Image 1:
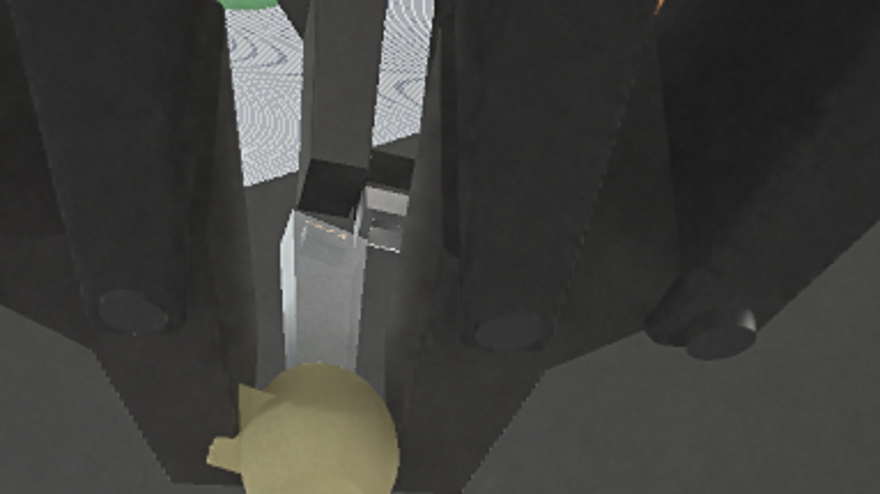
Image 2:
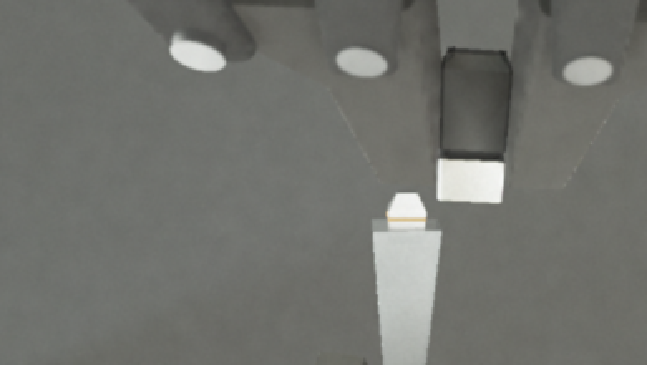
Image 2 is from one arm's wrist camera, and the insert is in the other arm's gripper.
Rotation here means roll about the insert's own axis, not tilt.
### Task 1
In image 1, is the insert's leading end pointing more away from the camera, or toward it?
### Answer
away
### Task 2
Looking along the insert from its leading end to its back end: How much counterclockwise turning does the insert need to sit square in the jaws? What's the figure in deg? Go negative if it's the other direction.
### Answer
-18.9
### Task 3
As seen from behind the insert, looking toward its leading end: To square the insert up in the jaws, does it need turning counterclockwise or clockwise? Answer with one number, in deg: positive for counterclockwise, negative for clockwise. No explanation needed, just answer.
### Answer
18.9
